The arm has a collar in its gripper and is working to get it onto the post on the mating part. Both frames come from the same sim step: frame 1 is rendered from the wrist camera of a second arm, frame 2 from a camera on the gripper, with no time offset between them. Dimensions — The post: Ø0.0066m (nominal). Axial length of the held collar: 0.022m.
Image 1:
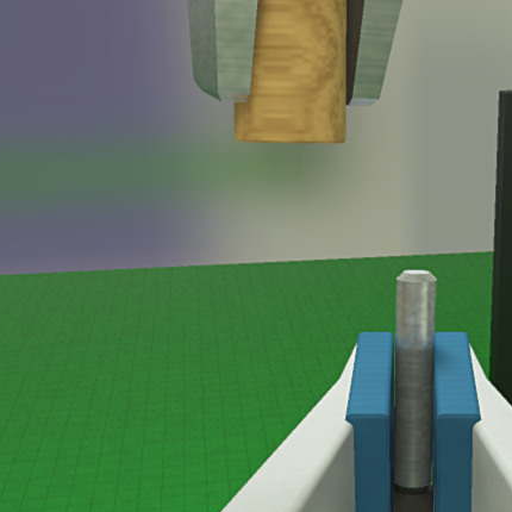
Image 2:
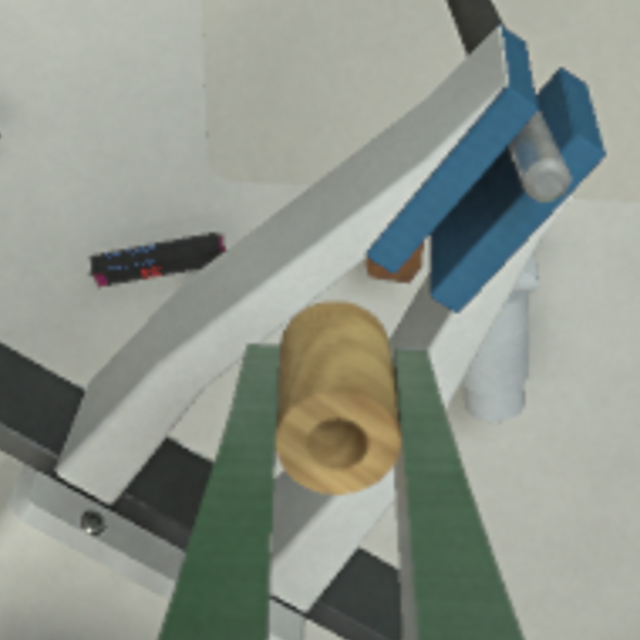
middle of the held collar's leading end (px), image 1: [290, 142]
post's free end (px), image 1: [416, 272]
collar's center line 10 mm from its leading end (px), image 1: [289, 63]
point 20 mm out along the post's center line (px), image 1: [419, 149]
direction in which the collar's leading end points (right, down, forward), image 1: [-0.02, 0.98, 0.21]
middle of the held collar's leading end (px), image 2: [334, 347]
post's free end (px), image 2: [548, 184]
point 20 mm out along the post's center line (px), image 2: [575, 246]
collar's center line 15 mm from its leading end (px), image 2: [336, 411]
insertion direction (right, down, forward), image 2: [0.03, -0.43, 0.90]
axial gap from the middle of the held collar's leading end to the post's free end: 21.4 mm
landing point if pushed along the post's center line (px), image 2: [332, 273]
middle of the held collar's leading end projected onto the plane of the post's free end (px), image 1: [291, 301]
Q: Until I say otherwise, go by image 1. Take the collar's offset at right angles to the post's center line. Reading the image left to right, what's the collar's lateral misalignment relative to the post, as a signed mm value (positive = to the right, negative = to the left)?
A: -18.7 mm
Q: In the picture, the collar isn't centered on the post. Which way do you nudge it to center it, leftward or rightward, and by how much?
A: Rightward, 18.7 mm
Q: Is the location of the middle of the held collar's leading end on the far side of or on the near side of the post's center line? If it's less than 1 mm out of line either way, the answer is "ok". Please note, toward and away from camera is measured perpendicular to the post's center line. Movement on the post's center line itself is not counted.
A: near side
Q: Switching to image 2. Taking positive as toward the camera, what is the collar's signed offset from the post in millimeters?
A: -6.8 mm
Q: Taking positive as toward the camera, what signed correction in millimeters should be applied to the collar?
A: +6.8 mm
